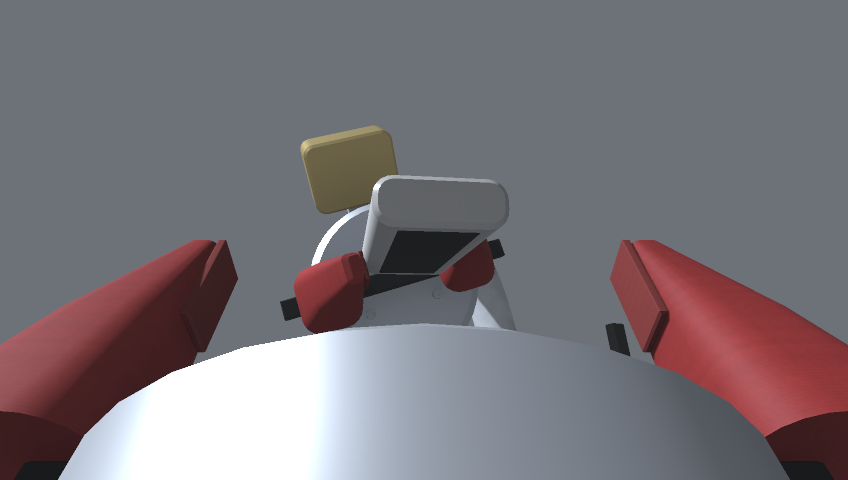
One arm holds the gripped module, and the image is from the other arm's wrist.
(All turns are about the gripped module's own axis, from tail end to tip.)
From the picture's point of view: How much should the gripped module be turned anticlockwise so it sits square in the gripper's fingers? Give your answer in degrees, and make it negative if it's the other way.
+17
